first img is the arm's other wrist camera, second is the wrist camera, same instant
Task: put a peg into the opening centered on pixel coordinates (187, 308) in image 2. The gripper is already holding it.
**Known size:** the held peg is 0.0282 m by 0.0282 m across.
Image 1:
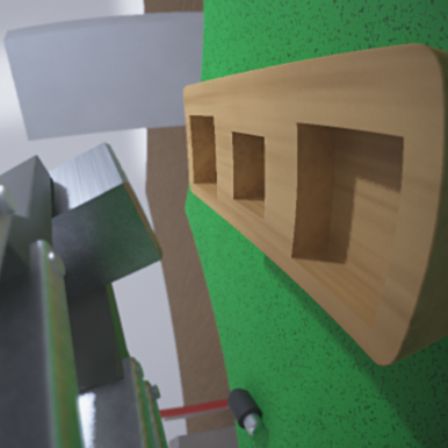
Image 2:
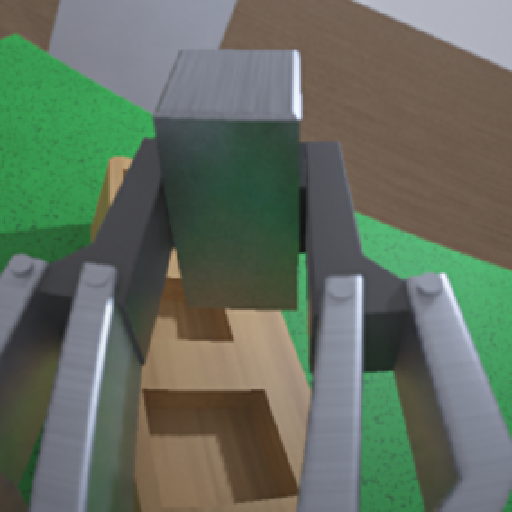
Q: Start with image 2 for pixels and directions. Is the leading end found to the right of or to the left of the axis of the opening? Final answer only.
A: Right
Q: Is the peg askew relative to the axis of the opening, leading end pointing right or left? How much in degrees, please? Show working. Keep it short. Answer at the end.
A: Leading end at [245, 272]
50 mm back along its center line: [235, 128]
If it were straight, that would be at [317, 131]
The difference has a component of 75.7 px left
At about 4.43 px/mm, that's 75.7 / 4.43 = 17.1 mm
Its tail end leans asin(17.1 / 50) = 20° that way, so its leading end points right
Answer: Right, 20°
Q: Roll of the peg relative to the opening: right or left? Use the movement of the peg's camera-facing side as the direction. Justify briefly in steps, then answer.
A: Across its leading end, its midline runs from [199, 270] to [293, 273]
Matched to the opening, that would run from [199, 280] to [291, 263]
So it's rolled about 17° left
Answer: Left
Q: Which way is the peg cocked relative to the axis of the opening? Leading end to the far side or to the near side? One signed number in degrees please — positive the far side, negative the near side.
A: 10
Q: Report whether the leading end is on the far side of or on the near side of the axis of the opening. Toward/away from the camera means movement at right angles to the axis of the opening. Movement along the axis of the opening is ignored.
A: Near side
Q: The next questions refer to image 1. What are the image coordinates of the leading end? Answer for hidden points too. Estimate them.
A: [136, 196]
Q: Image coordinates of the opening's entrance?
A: [247, 172]
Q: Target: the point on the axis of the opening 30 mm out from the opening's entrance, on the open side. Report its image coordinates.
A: [173, 178]
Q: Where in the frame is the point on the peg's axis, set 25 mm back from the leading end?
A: [62, 232]
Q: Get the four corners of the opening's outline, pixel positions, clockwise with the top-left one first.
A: [231, 131], [264, 136], [264, 220], [233, 199]
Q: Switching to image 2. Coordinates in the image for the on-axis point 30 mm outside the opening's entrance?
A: [212, 255]
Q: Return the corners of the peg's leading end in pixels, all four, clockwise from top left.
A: [204, 238], [293, 240], [293, 310], [192, 306]
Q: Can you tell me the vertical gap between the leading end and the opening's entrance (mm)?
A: 46.5 mm
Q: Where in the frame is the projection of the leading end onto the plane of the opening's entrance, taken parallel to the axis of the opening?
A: [199, 357]
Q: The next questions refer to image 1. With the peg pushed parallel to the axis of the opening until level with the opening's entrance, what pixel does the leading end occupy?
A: [275, 182]
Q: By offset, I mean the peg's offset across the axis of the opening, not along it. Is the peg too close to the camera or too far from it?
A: Too close
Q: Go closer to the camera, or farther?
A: Farther.
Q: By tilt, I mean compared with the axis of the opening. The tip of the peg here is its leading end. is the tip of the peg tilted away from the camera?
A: no
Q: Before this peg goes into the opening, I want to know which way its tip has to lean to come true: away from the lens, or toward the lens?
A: Away from the lens
